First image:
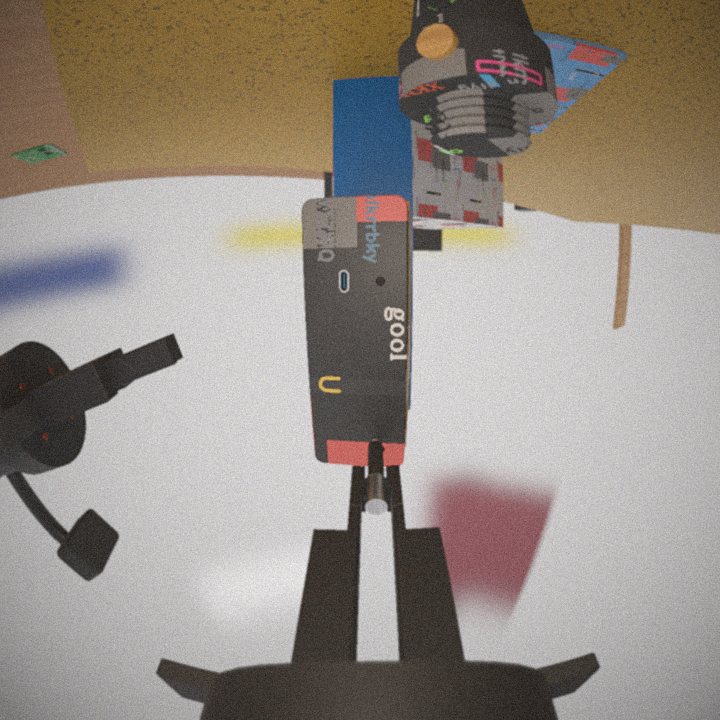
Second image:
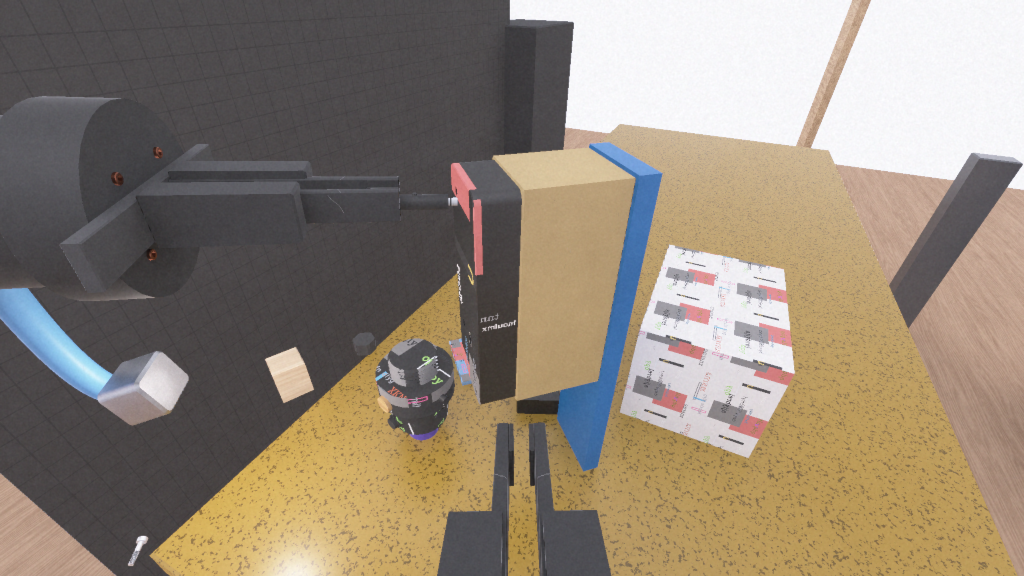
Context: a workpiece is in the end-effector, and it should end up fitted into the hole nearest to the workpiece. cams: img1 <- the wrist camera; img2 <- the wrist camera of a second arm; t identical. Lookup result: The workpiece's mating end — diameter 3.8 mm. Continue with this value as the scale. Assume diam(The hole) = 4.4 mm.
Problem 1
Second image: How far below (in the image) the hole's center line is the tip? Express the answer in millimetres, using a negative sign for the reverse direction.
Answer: 5.2
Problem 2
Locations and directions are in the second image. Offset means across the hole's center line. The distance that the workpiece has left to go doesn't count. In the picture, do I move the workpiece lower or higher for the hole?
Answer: Move it higher in the picture.
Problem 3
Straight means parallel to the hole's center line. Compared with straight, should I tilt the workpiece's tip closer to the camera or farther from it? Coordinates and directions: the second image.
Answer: Farther from the camera.
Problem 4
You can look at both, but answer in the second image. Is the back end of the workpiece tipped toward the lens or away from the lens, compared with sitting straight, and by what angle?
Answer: Away from the lens, 5°
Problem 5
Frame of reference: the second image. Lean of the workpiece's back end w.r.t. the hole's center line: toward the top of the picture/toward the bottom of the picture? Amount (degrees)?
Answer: up, 5 degrees
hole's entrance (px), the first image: x=380, y=449
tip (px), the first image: x=375, y=441
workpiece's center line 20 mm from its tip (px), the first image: x=375, y=464
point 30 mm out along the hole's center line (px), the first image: x=374, y=482
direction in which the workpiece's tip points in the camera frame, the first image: [0.01, -0.32, 0.95]
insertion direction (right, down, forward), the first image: [0.12, -0.28, 0.95]
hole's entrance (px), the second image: x=456, y=191
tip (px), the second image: x=457, y=201
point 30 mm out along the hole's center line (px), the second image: x=395, y=197
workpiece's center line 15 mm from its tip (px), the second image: x=427, y=202
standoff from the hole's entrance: 0.3 mm
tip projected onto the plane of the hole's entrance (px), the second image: x=457, y=201
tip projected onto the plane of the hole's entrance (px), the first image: x=375, y=441
